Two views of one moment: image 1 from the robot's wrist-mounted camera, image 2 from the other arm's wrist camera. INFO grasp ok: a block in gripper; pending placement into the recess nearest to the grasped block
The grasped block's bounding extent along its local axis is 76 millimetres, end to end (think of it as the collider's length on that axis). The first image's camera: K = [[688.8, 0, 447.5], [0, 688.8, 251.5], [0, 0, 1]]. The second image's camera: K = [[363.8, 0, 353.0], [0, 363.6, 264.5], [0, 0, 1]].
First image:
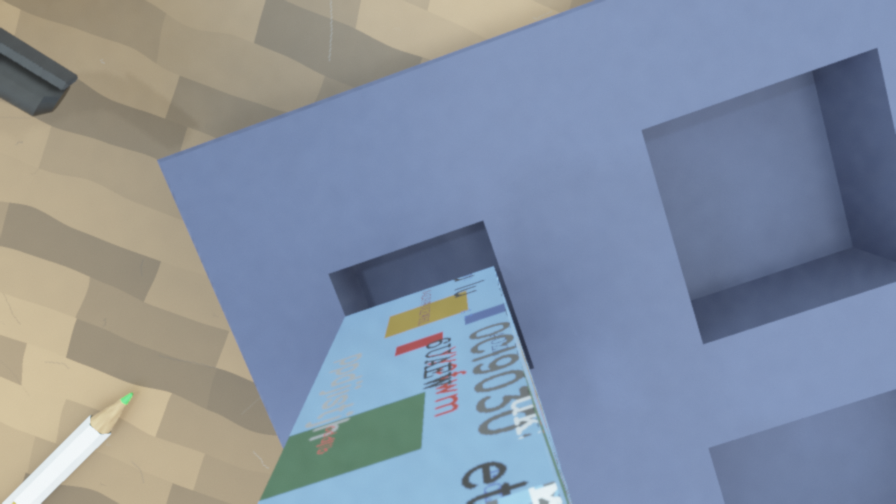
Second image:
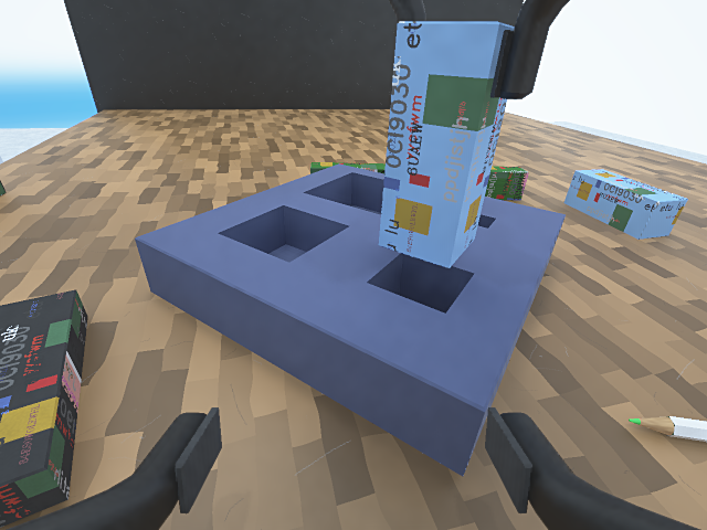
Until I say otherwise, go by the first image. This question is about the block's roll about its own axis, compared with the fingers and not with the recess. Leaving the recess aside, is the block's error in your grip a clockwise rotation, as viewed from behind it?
No
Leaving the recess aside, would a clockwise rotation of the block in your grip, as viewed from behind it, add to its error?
No
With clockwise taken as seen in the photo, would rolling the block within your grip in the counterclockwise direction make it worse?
Yes
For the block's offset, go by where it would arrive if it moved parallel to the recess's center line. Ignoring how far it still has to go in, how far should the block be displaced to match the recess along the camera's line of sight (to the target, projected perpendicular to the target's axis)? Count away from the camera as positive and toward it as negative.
-3.2 mm
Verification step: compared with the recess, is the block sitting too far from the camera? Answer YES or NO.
YES
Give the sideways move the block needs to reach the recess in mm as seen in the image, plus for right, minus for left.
-2.8 mm
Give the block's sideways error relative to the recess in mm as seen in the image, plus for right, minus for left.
+2.8 mm
